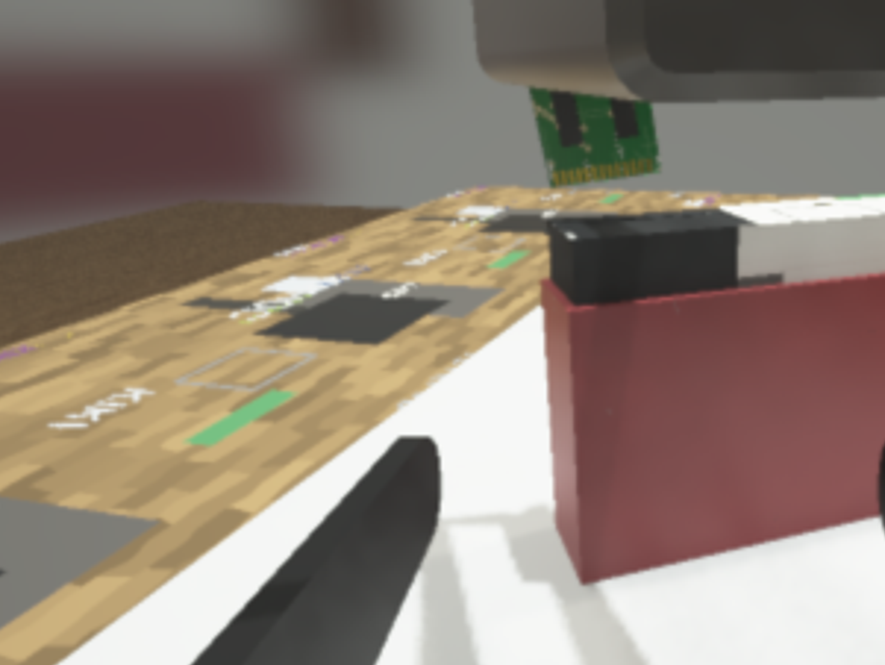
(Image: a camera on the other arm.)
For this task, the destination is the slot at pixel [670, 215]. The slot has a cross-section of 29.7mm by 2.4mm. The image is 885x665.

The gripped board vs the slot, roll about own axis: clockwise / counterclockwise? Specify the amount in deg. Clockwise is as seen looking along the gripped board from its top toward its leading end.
clockwise, 24 degrees
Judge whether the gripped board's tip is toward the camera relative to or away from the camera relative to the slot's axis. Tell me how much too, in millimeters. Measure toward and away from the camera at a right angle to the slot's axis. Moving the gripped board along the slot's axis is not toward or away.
Unclear from this view: probably between 8.0 mm toward and 9.0 mm away. A closer look or another angle would help.
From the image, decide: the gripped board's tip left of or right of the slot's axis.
left
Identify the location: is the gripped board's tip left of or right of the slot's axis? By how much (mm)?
left, 16.4 mm
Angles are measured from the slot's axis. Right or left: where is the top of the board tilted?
left
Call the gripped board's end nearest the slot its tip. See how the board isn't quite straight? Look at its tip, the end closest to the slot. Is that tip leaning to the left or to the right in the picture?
Right
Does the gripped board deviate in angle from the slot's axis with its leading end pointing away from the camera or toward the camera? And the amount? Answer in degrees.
away, 6 degrees
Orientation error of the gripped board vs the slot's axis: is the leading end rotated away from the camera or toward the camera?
away
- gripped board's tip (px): (606, 179)
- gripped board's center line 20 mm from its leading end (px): (590, 99)
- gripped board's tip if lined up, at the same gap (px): (670, 178)
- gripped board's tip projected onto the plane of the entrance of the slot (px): (607, 217)
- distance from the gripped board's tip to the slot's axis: 16.4 mm
